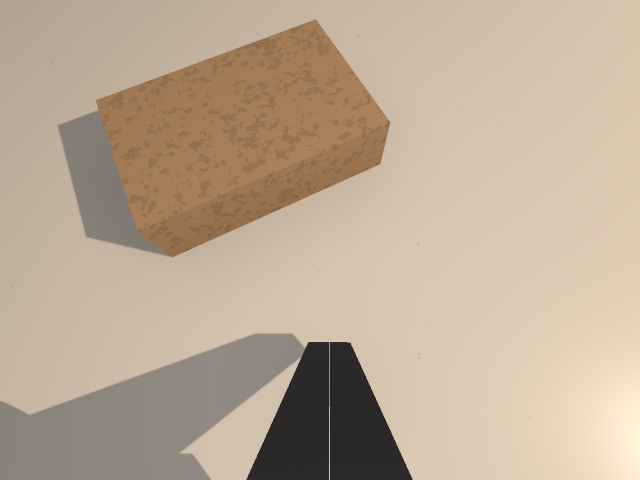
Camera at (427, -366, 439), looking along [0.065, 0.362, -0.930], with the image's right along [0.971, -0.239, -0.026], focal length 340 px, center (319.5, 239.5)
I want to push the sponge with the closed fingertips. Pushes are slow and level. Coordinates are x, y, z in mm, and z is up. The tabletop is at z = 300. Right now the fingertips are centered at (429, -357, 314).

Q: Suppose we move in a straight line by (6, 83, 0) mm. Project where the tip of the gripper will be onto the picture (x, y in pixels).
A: (294, 154)

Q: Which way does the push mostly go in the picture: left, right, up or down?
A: up

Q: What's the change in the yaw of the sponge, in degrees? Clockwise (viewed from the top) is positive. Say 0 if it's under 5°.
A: -11
